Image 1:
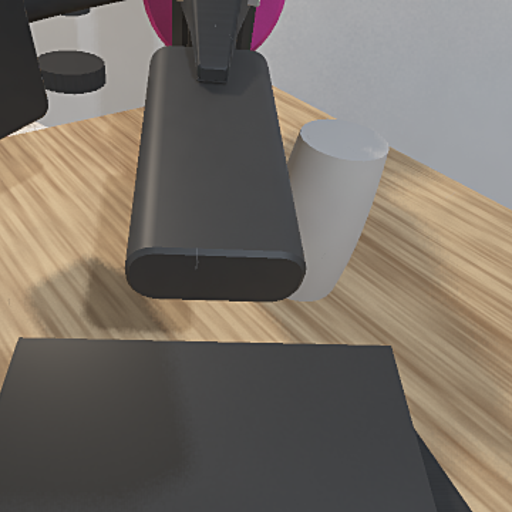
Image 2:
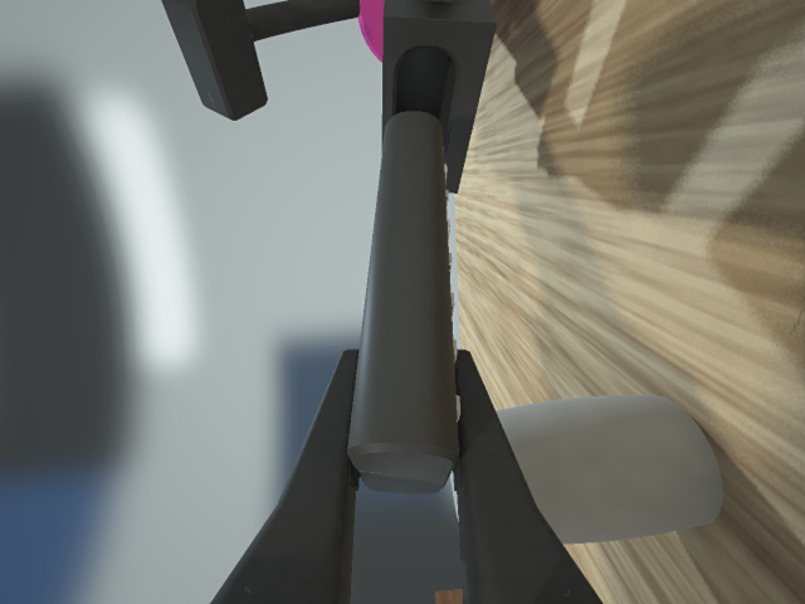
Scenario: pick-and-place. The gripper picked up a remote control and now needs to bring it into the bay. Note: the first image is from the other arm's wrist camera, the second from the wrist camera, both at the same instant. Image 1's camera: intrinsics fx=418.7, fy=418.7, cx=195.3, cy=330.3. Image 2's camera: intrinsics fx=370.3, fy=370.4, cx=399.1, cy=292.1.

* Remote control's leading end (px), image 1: [215, 279]
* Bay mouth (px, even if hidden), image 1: [189, 380]
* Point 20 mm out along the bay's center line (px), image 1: [193, 308]
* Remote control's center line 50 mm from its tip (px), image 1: [211, 155]
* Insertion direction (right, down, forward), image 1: [-0.04, 0.82, -0.57]
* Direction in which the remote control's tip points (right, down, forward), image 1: [0.00, 0.84, -0.55]
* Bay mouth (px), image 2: [422, 116]
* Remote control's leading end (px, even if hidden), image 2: [413, 170]
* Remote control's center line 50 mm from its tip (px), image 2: [409, 281]
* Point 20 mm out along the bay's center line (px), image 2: [424, 147]
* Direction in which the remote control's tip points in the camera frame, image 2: [0.04, -0.81, 0.59]
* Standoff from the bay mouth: 26.0 mm
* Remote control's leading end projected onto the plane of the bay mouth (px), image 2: [412, 127]
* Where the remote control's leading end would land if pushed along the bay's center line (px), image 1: [214, 373]

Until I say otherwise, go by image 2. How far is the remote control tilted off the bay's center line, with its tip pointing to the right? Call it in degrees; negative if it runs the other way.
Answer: 2

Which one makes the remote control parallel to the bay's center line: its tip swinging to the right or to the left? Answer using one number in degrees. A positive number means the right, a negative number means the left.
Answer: -2

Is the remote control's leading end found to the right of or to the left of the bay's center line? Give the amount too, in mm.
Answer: Left, 4.2 mm

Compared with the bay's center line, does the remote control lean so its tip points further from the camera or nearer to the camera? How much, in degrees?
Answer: Further, 2°

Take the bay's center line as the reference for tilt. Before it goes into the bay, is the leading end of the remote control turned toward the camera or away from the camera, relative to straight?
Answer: away

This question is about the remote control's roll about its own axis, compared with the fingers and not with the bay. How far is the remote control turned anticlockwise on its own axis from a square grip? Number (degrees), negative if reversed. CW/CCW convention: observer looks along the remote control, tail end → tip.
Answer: 0

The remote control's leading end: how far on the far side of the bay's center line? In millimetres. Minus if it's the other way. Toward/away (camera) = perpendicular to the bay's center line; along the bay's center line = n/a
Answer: 4.7

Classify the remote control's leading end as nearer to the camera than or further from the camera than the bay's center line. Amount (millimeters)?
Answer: Further, 4.7 mm

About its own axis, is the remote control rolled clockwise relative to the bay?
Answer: No

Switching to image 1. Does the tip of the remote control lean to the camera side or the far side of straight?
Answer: It leans to the far side, by 2°.

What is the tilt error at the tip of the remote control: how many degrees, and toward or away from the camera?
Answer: 2° away from the camera
